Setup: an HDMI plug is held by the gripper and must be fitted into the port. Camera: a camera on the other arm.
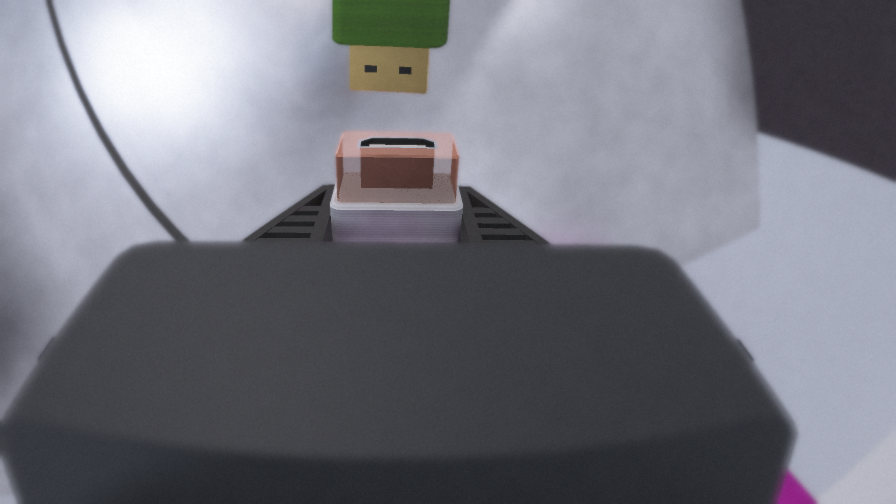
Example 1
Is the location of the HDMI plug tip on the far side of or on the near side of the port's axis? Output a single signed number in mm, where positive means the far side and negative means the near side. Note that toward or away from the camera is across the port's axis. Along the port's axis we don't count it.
-3.0

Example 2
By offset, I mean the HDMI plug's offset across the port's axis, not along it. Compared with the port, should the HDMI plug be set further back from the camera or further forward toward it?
Further back

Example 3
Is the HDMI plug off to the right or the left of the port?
It's off to the left.

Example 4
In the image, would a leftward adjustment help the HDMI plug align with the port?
No

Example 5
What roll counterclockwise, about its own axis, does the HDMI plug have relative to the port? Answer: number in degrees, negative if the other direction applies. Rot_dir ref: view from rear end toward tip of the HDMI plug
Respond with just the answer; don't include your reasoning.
-8

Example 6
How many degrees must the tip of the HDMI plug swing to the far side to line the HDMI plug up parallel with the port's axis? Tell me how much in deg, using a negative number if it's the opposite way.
-3
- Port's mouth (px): (397, 142)
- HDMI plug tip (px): (389, 88)
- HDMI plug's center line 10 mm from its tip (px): (390, 36)
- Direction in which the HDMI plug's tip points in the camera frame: [-0.06, 0.81, 0.58]
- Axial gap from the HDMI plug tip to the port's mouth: 11.8 mm
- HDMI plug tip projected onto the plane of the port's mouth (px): (388, 147)
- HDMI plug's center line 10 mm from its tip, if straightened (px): (390, 35)
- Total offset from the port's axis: 3.5 mm
